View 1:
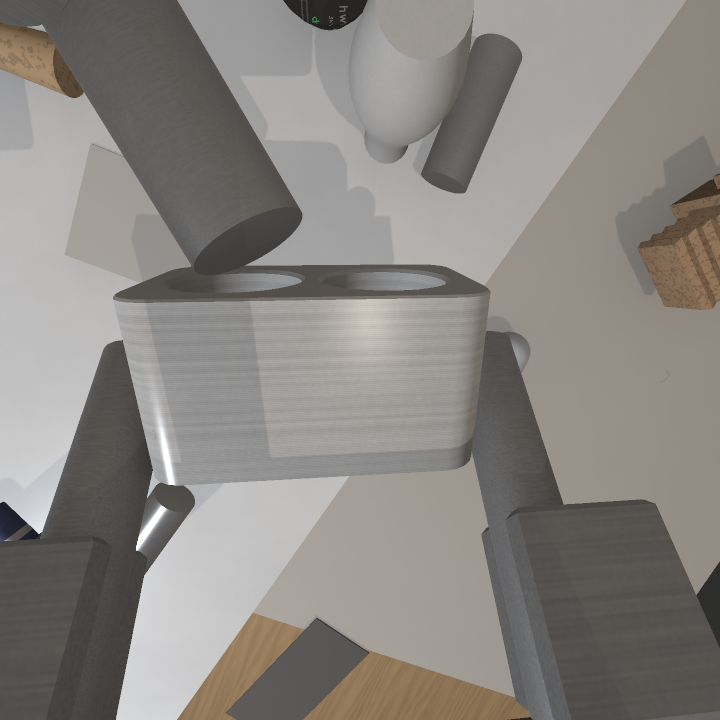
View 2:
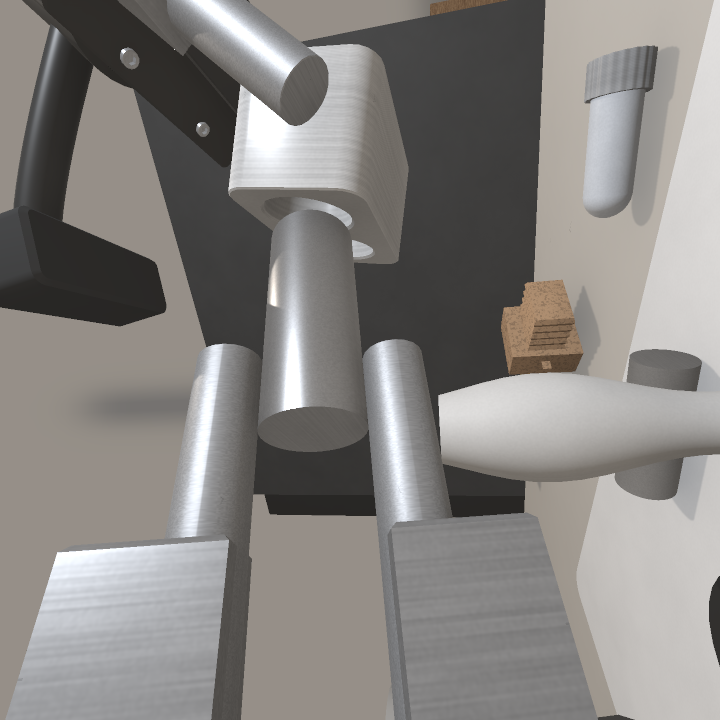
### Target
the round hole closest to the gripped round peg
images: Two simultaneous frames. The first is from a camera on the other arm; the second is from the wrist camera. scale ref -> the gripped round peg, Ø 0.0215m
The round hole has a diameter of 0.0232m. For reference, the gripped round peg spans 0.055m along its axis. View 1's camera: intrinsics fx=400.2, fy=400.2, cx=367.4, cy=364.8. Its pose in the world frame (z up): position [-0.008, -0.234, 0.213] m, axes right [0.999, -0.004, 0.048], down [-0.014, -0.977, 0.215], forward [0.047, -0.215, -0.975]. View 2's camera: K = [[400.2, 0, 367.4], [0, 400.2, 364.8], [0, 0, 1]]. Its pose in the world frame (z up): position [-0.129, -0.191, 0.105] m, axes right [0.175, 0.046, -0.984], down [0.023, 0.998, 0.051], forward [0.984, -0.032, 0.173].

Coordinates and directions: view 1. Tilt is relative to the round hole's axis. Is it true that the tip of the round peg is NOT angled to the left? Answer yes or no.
yes
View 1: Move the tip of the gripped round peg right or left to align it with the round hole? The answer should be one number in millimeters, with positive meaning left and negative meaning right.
3
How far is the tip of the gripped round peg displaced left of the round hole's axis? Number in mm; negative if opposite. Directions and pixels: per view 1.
-3
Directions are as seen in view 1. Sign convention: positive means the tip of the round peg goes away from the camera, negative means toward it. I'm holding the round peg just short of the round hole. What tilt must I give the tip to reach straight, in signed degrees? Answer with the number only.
24.8
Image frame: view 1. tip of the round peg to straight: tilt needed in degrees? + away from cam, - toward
+24.8°
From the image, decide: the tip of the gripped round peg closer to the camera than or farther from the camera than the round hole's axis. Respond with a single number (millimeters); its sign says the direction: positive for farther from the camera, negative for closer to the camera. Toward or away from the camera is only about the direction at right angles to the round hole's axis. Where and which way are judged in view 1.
0
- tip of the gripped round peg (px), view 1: (250, 243)
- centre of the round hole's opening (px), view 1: (237, 279)
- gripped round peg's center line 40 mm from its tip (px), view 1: (125, 36)
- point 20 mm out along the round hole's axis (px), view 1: (223, 156)
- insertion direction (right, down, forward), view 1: [0.00, 0.93, 0.37]
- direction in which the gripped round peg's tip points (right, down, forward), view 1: [0.51, 0.86, 0.08]
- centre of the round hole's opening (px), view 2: (308, 217)
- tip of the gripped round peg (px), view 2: (312, 244)
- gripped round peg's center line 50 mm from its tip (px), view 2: (313, 409)
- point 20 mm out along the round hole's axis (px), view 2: (299, 292)
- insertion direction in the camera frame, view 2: [0.11, -0.99, 0.00]
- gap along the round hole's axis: 6 mm
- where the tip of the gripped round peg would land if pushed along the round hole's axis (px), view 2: (314, 221)
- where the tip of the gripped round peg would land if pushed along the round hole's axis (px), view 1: (254, 278)
